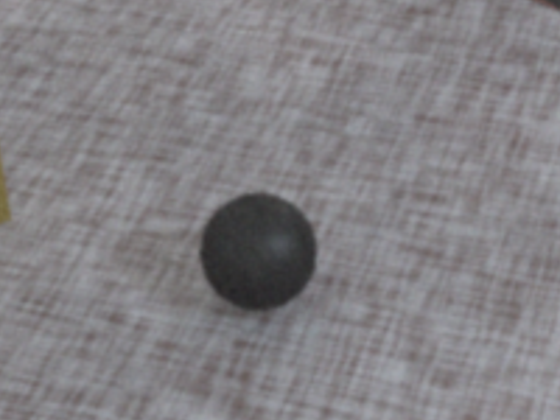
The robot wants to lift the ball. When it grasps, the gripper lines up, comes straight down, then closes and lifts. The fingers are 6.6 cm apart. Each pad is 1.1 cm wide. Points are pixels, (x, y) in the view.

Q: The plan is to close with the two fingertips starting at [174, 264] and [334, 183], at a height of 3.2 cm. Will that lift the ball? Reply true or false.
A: false
